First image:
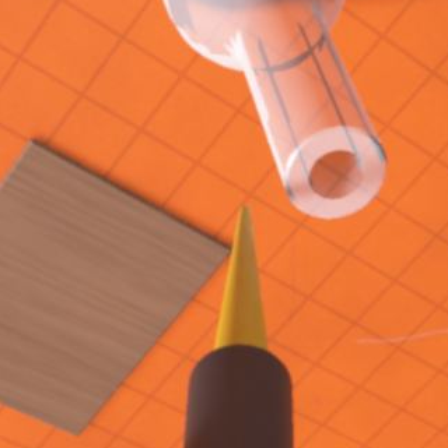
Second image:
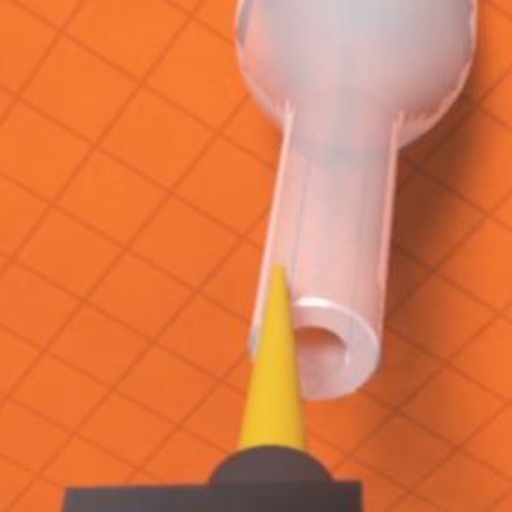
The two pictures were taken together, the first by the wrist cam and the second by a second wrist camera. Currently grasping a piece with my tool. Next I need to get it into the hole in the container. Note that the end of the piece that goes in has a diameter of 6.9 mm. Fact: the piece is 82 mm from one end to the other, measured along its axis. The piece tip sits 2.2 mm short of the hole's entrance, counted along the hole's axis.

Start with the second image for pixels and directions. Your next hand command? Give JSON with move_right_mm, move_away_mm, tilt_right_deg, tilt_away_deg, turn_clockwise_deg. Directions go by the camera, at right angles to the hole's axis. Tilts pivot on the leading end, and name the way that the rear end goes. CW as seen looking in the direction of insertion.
{"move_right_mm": 4.7, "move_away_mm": 11.9, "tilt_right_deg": -4, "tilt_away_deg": 11, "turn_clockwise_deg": 0}
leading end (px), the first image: (245, 210)
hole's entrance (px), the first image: (336, 175)
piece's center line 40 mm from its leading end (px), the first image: (240, 385)
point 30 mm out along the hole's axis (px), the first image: (392, 310)
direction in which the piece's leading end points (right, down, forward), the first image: [0.03, -0.61, 0.79]
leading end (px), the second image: (278, 270)
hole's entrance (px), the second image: (313, 353)
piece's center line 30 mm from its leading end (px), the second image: (273, 432)
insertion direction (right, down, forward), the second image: [0.11, -0.74, 0.67]
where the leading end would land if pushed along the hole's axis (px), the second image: (281, 256)
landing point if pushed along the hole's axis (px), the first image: (242, 201)
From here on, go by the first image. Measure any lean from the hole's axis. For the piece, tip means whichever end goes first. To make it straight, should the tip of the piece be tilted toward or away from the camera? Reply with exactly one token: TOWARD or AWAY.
TOWARD
